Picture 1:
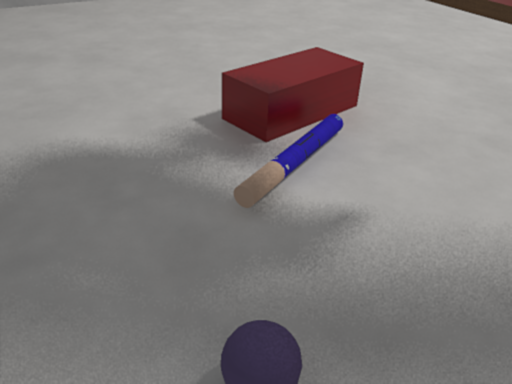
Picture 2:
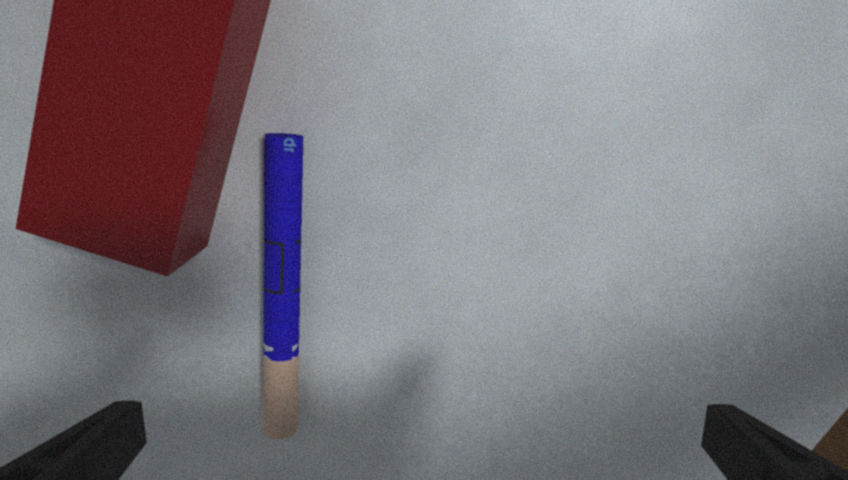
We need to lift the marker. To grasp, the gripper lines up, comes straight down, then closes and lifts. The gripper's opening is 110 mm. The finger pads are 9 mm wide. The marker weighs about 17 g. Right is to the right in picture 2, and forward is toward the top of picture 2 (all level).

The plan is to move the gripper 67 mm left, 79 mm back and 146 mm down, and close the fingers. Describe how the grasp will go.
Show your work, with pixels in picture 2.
Open fingertips: (166, 394) and (398, 396)
Their height above the table: 6 mm
Way in: clear.
The fingers overlap it by 10 mm from their tips.
Width at the pads: 16 mm
Once gripped, the pads press on it head-on.
Weight: about 17 g
Center of mass: (282, 293), 53 mm horizontally from the middle of where it's gripped
The pads can hold that.
Answer: It's held firmly, and lifts cleanly.
